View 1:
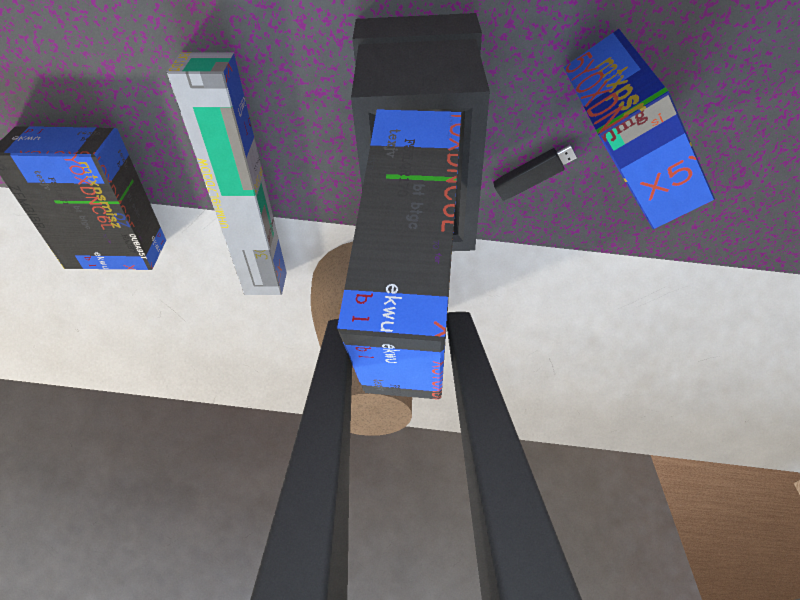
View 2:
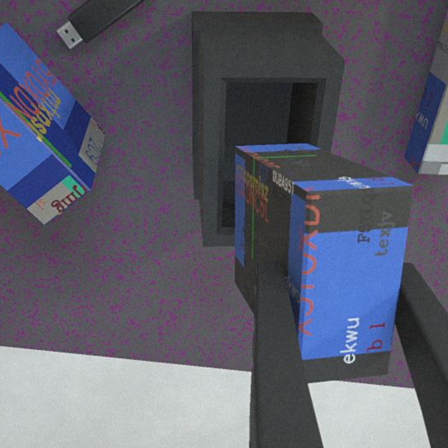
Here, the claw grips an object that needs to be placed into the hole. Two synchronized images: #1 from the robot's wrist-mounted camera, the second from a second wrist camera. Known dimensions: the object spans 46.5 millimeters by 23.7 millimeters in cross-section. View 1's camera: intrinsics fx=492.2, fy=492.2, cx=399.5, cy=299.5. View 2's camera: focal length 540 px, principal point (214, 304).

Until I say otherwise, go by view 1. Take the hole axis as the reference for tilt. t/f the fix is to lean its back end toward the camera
true
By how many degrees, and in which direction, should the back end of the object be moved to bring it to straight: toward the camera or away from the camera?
14°, toward the camera
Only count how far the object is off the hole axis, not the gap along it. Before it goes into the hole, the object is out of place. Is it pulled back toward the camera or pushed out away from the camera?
Pulled back
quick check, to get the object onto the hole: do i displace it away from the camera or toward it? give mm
away from the camera, 14 mm
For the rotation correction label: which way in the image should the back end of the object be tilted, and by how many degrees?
Right, 7°
